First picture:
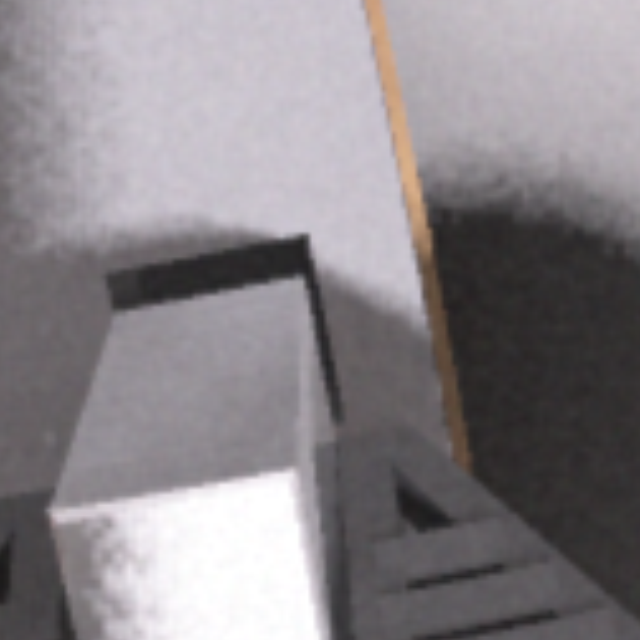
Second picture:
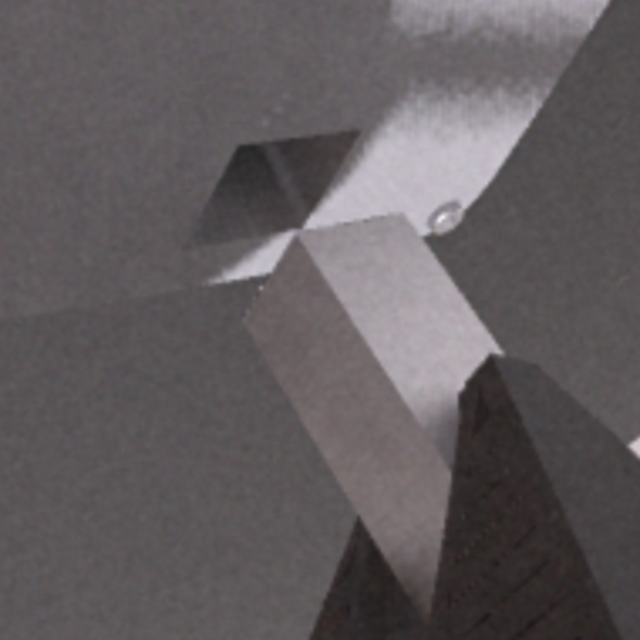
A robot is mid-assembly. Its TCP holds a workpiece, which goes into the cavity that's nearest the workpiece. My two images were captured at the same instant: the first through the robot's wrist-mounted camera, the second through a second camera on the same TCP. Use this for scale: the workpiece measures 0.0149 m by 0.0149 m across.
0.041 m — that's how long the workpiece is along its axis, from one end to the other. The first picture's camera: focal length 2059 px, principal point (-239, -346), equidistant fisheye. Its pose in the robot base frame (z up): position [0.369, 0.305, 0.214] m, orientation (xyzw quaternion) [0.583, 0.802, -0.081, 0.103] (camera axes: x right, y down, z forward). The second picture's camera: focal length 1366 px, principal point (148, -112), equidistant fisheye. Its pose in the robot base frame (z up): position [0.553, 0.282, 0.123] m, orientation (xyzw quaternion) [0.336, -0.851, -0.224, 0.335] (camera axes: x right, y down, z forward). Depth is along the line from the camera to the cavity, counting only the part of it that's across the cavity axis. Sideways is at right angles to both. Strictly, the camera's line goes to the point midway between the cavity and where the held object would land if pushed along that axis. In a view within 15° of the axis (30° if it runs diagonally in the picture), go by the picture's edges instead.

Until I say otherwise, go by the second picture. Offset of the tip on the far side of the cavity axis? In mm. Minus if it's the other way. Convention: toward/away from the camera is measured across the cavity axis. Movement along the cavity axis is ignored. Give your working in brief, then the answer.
The second picture: tip at (320, 263), cavity at (272, 190)
The first picture: tip at (227, 380), cavity at (226, 349)
Let g be the gap along the axis, d the offset away from the second picture's camera, and s the offset to the right in the second picture
s ≈ 0.1 mm
In the second picture it looks 9.7 mm out along the axis: 0.87 g + 0.48 d = 9.7
In the first picture it looks 2.4 mm out along the axis: 0.32 g - 0.83 d - 0.45 s = 2.4
Solving: g = 10.5 mm, d = 1.1 mm
Final answer: 1.1
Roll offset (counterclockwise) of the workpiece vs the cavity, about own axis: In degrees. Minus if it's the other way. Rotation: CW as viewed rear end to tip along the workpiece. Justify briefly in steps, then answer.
Across its tip, its midline runs from (270, 273) to (368, 253)
Matched to the cavity, that would run from (270, 273) to (368, 253)
So it's rolled about 0°
Final answer: 0
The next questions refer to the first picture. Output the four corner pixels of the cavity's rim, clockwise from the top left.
(104, 273), (308, 232), (346, 423), (145, 461)
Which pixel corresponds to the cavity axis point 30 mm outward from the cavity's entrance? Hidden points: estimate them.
(205, 484)
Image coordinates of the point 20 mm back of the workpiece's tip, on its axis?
(213, 475)
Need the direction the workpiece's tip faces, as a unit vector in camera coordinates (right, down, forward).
[0.26, 0.01, 0.97]
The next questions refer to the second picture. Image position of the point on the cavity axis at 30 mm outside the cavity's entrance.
(410, 403)
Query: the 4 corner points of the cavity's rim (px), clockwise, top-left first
(237, 145), (362, 128), (302, 229), (181, 249)
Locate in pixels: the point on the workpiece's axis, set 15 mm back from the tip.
(390, 371)
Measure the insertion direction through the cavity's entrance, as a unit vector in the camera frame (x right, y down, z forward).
[-0.42, -0.61, 0.67]
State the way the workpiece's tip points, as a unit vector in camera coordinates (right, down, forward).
[-0.42, -0.61, 0.67]
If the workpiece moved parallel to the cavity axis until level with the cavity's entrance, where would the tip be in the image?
(275, 193)
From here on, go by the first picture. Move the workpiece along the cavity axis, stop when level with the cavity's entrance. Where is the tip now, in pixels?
(233, 339)
